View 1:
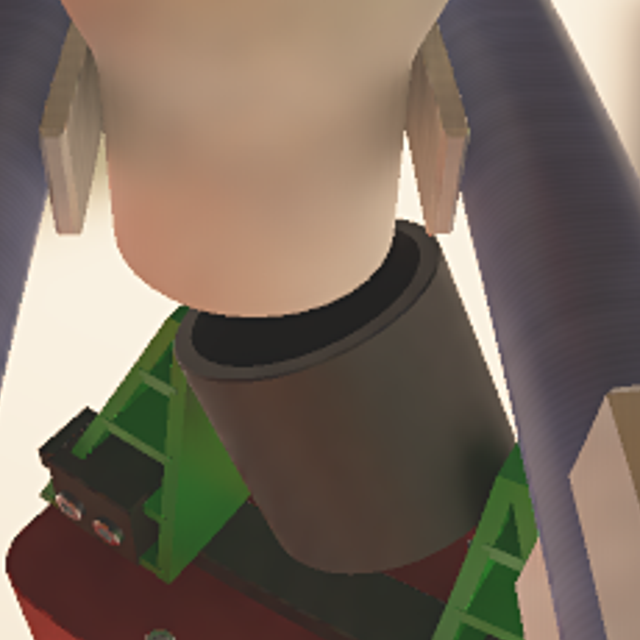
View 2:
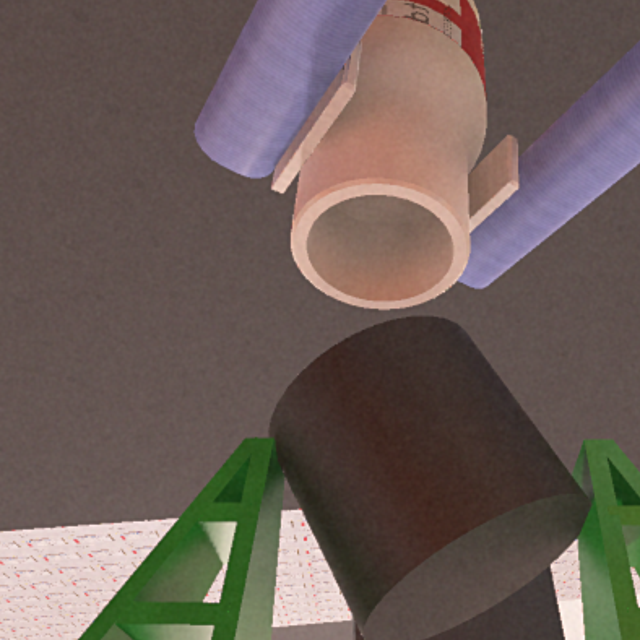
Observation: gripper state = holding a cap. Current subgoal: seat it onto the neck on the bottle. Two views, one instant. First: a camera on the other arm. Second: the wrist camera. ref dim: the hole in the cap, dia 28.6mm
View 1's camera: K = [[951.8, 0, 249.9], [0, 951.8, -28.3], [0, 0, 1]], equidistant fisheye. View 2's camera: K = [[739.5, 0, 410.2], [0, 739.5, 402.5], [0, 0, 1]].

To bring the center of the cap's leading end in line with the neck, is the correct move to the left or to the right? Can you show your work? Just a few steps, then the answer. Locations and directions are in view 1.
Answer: Leading end at (303, 291), neck at (253, 221)
Gap along the axis ≈ 18.8 mm
Pushed straight on, it lands at (309, 163)
Its miss has a component of 54.2 px to the right
Scale that way ≈ 9.98 px/mm
Offset = 54.2 / 9.98 = 5.4 mm
Answer: Left

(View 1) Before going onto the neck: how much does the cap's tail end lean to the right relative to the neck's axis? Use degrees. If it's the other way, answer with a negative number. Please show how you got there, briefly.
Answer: Leading end at (303, 291)
30 mm back along its center line: (390, 474)
If it were straight, that would be at (295, 444)
The difference has a component of 91.1 px to the right
At about 7.55 px/mm, that's 91.1 / 7.55 = 12.1 mm
Its tail end leans asin(12.1 / 30) = 24° that way, so its leading end points to the left
Answer: 24

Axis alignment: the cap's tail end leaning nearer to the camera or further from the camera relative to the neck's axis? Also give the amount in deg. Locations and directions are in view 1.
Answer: Nearer, 17 deg

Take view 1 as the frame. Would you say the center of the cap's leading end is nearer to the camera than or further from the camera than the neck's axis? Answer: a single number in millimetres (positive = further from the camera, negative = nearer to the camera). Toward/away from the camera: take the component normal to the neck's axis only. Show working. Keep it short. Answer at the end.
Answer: View 1: leading end at (303, 291), neck at (253, 221)
View 2: leading end at (374, 398), neck at (380, 252)
Let g be the gap along the axis, d the offset away from view 1's camera, and s the offset to the right in view 1
s ≈ 5.4 mm
In view 1 it looks 8.3 mm out along the axis: 0.77 g - 0.64 d + 0.02 s = 8.3
In view 2 it looks 21.2 mm out along the axis: 0.71 g + 0.63 d + 0.32 s = 21.2
Solving: g = 18.8 mm, d = 9.8 mm
Answer: 9.8
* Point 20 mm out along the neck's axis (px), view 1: (253, 359)
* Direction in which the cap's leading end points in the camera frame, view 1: [-0.39, -0.91, -0.12]
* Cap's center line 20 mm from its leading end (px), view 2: (440, 506)
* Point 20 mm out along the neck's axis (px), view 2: (374, 359)
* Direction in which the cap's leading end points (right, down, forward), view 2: [-0.46, -0.73, 0.50]
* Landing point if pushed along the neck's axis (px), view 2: (379, 302)
